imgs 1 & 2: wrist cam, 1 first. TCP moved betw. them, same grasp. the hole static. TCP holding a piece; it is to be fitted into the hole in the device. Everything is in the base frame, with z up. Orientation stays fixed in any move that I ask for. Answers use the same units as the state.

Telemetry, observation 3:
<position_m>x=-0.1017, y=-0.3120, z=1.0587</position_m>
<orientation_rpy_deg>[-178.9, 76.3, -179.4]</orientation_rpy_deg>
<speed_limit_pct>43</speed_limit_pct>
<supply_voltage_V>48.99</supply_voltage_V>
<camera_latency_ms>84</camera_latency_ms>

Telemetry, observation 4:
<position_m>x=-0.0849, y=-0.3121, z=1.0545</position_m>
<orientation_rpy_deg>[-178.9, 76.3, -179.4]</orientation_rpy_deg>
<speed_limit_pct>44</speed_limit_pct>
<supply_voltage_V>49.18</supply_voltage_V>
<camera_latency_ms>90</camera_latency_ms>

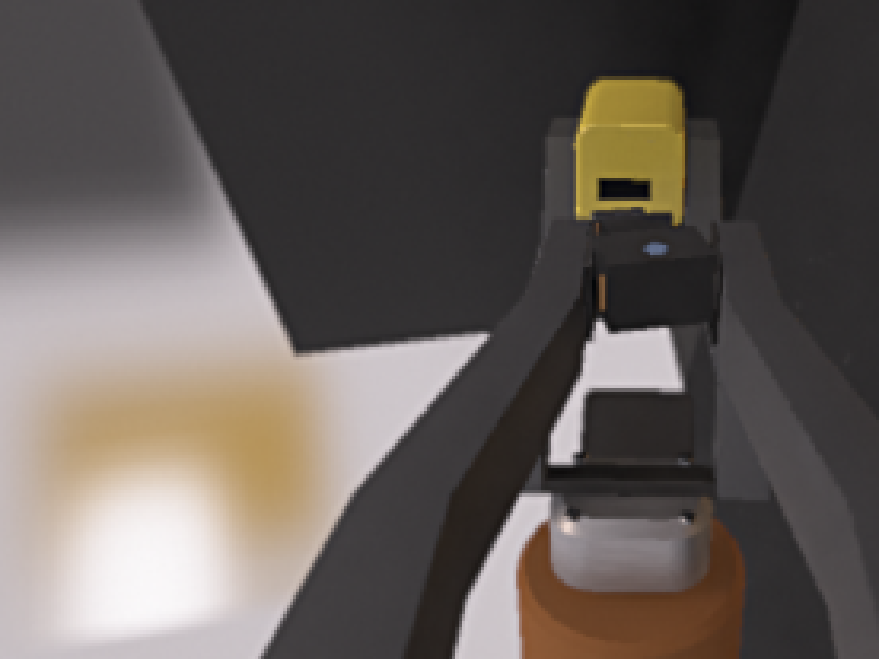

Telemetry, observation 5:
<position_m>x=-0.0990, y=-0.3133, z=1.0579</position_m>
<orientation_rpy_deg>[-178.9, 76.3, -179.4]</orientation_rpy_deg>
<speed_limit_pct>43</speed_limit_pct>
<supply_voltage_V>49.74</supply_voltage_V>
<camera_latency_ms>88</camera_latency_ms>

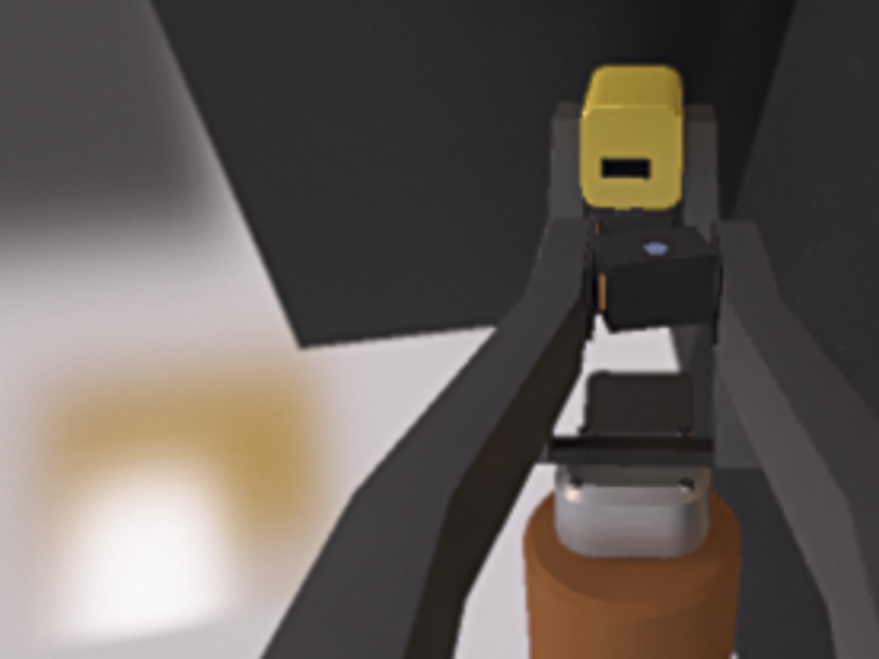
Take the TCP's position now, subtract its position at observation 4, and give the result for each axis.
x=-0.0141, y=-0.0012, z=0.0034

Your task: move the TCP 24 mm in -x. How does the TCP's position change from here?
x=-0.0240, y=0.0000, z=0.0000
